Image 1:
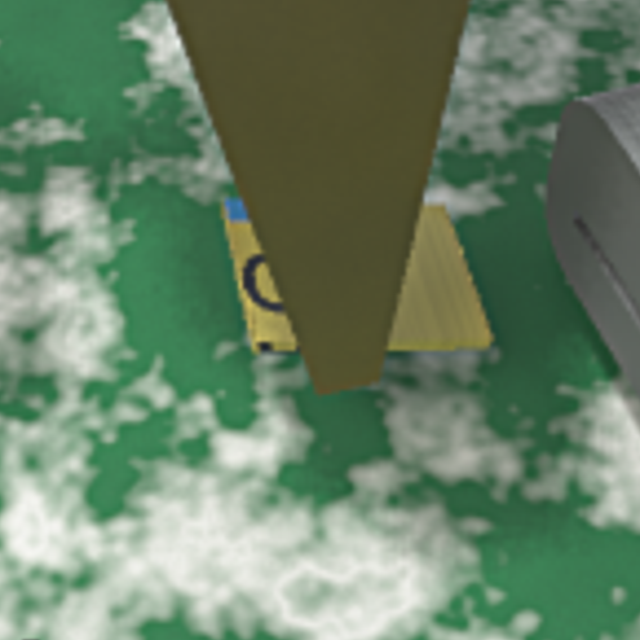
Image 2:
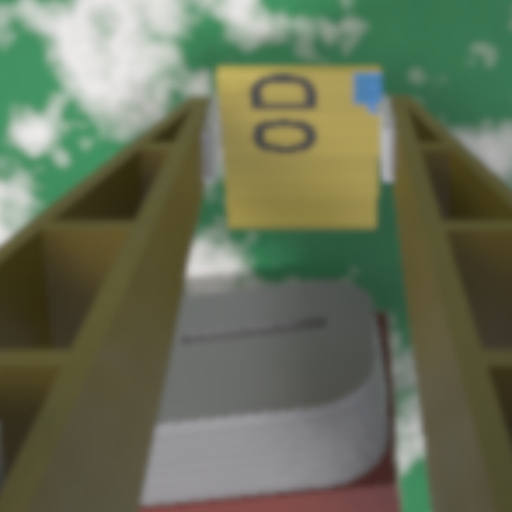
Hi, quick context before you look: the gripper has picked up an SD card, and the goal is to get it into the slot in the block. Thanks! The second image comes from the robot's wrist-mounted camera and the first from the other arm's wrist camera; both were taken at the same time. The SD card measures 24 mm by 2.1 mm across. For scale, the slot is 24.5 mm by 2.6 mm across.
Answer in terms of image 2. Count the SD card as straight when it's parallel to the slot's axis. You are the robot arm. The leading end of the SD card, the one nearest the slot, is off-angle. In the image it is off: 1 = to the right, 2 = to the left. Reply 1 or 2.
2
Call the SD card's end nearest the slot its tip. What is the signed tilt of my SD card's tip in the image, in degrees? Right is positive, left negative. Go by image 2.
-6.1°
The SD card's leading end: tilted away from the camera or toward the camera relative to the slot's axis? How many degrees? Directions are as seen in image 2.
away, 15.8°
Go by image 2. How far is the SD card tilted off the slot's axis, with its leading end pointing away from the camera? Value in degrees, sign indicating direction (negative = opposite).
15.8
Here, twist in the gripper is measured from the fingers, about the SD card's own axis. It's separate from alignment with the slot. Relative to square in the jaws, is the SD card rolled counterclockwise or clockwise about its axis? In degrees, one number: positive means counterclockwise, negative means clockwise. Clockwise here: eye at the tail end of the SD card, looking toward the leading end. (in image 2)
0.0
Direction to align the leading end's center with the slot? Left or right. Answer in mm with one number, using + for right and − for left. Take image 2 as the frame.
-11.3
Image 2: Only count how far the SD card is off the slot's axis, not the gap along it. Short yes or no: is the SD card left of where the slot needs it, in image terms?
No
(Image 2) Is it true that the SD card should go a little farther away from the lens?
No
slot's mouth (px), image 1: [615, 280]
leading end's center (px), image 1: [466, 274]
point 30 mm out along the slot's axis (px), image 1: [408, 345]
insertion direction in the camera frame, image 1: [0.93, -0.26, 0.26]
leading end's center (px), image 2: [302, 224]
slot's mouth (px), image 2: [253, 330]
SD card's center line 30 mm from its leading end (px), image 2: [299, 80]
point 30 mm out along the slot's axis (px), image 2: [219, 173]
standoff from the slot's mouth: 16.6 mm
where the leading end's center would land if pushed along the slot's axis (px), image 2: [317, 307]
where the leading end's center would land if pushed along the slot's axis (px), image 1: [574, 241]
